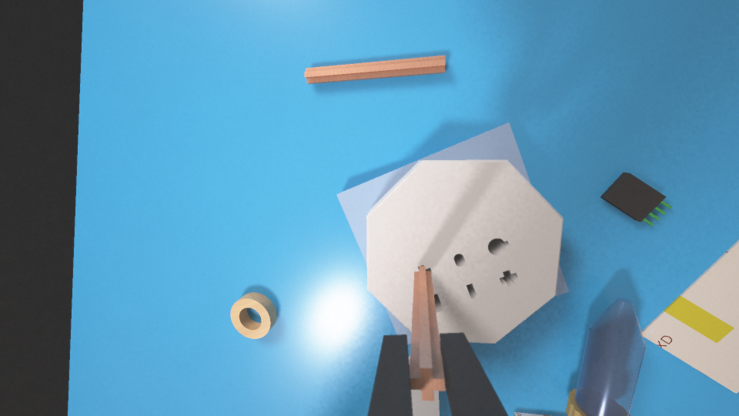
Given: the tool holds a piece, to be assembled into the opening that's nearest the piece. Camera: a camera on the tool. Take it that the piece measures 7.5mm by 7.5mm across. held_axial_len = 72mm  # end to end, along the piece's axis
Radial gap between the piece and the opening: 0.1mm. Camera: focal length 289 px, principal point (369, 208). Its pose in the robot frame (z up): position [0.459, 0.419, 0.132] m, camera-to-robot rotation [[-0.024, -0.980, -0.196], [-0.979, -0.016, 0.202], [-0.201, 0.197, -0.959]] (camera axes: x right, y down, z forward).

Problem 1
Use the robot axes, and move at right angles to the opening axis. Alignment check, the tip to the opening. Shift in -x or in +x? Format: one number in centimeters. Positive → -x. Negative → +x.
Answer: +0.1

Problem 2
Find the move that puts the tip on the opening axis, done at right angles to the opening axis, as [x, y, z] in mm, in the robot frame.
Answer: [-1.1, -0.7, 0.0]

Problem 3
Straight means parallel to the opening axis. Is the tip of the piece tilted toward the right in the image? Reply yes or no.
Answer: yes

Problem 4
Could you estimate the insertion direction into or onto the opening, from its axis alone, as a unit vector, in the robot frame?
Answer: [-0.05, 0.11, -0.99]

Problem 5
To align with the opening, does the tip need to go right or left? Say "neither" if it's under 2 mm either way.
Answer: neither

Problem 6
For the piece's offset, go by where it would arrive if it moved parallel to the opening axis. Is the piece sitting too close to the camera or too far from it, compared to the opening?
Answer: Too close

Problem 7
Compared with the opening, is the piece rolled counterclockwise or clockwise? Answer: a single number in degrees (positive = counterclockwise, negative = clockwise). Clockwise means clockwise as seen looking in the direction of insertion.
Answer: -18

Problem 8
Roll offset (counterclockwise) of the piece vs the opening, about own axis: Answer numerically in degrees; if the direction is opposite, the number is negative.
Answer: -18

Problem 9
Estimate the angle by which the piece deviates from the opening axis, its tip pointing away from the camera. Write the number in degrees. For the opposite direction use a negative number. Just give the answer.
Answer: +4

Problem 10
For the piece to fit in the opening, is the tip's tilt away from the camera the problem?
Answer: Yes
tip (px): (422, 274)
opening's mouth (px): (423, 273)
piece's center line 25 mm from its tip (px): (423, 295)
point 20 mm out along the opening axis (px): (428, 291)
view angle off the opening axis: 22°
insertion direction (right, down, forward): [0.09, -0.15, 0.98]
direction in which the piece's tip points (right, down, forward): [0.17, -0.11, 0.98]
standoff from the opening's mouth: 0.4 cm
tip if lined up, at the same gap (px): (424, 276)
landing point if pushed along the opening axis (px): (422, 271)
